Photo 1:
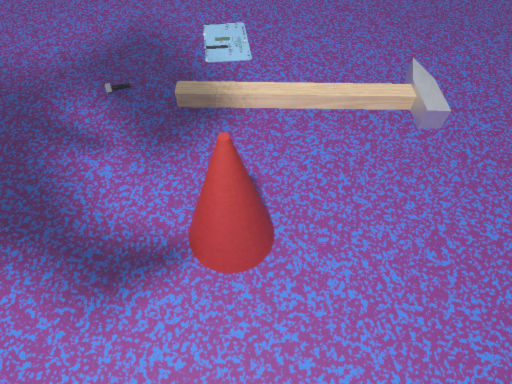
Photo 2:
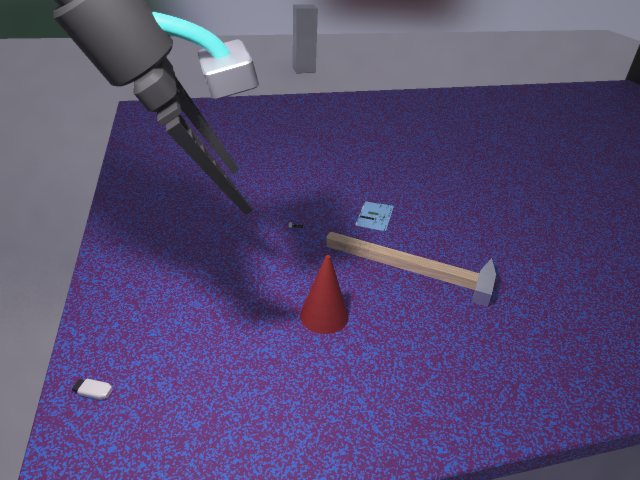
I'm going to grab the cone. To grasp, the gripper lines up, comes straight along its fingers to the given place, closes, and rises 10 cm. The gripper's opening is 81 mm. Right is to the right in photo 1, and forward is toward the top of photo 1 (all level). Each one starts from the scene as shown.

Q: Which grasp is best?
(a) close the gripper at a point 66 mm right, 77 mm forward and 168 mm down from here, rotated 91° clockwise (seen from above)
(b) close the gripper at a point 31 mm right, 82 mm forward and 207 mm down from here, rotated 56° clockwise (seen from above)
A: (a)
